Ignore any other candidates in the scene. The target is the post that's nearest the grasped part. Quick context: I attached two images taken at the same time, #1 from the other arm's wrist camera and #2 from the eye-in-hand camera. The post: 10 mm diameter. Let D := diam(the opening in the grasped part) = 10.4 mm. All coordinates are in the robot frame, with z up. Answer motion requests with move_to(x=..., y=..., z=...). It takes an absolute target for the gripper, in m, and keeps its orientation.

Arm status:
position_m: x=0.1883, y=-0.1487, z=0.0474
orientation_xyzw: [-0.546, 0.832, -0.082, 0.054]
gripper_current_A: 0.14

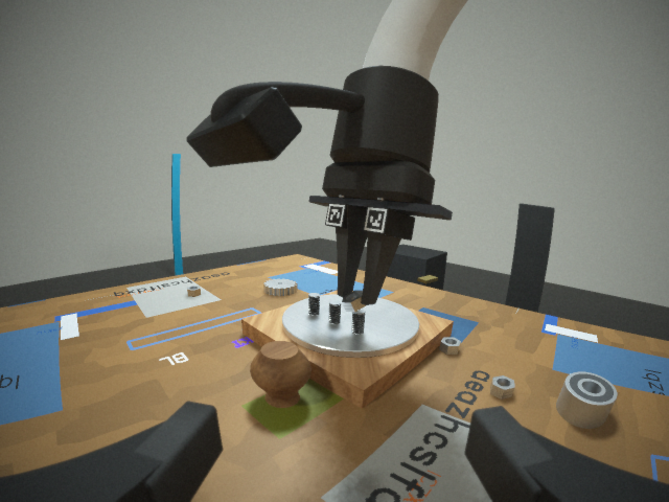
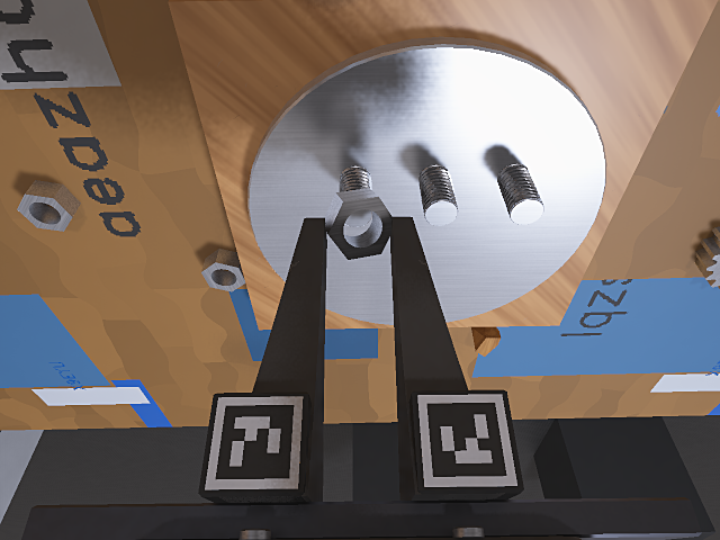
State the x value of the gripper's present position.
0.1883
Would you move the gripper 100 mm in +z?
move_to(x=0.1883, y=-0.1487, z=0.1474)
